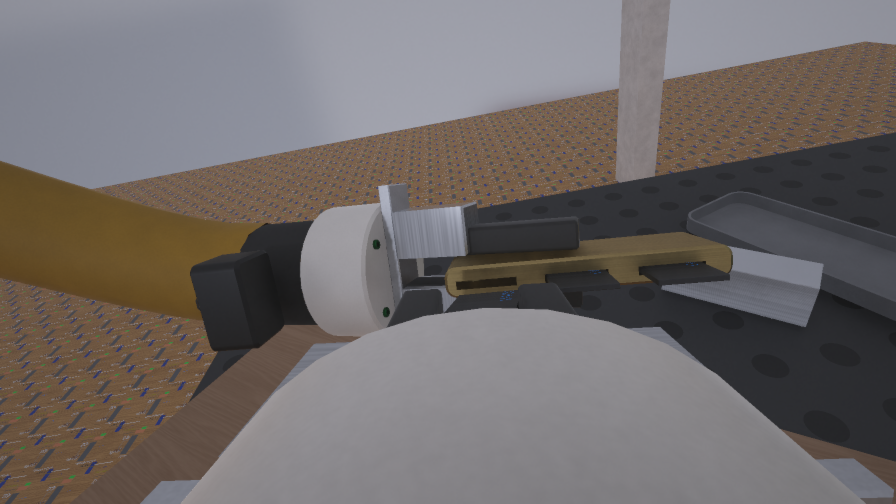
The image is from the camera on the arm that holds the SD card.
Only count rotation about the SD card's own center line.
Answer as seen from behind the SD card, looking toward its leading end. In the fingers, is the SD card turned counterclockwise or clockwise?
Counterclockwise
